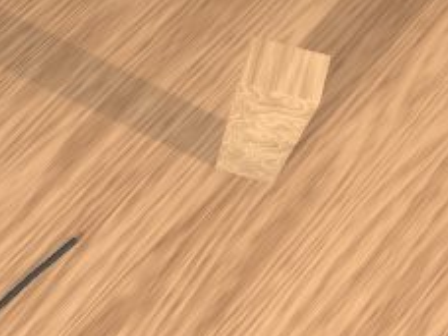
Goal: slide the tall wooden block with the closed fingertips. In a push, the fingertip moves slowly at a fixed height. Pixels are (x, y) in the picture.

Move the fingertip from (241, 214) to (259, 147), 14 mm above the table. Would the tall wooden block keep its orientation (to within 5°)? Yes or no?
No
